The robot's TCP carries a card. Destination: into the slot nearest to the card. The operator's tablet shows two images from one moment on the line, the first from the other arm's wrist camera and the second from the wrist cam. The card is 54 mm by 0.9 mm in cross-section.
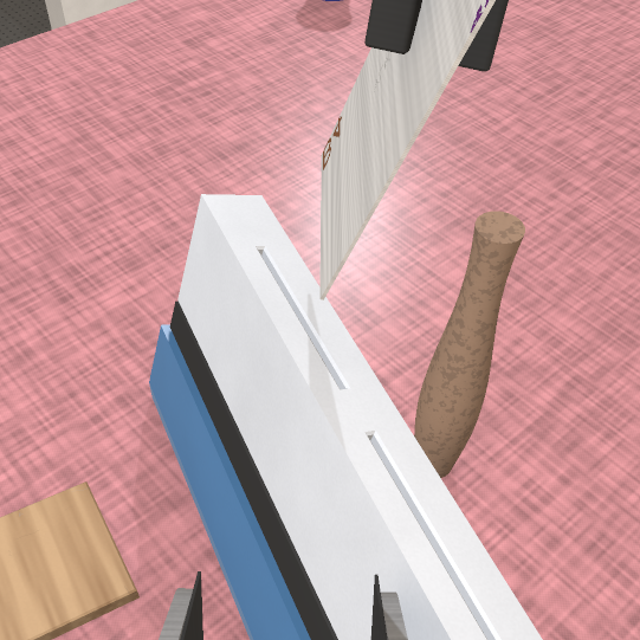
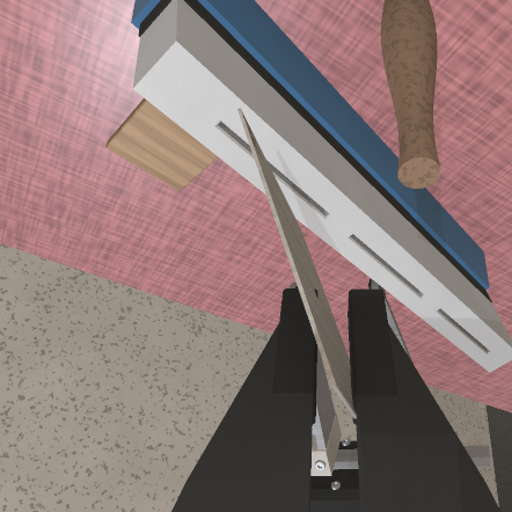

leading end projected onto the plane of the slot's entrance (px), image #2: [266, 143]
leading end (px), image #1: [322, 222]
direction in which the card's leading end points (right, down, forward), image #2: [-0.29, -0.77, 0.57]
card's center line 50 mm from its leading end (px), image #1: [411, 47]
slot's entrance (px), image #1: [299, 312]
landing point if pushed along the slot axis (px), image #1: [300, 283]
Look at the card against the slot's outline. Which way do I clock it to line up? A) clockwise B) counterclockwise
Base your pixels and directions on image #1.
B
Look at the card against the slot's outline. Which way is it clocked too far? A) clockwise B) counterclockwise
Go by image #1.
A
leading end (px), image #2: [273, 176]
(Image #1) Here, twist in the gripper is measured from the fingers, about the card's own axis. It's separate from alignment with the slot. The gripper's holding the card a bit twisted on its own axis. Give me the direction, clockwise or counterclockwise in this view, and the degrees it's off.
Counterclockwise, 16°
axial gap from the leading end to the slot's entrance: 19.6 mm
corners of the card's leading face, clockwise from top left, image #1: [321, 159], [324, 160], [323, 296], [319, 295]
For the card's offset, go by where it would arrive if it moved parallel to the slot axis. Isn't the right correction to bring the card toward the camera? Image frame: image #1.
Yes
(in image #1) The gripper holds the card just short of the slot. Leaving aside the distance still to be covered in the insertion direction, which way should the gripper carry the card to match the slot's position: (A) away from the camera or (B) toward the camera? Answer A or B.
B
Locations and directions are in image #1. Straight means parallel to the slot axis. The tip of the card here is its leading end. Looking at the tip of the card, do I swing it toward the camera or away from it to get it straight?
Toward
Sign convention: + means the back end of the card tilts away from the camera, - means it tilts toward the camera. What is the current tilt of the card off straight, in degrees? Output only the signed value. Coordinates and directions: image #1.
-8
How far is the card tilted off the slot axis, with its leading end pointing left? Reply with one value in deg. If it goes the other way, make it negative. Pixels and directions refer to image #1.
6
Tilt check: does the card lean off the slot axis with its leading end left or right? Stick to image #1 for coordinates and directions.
left
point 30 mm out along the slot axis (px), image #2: [290, 227]
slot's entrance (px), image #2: [278, 174]
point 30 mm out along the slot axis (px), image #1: [335, 215]
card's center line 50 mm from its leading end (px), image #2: [318, 302]
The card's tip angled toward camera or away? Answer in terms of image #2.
toward
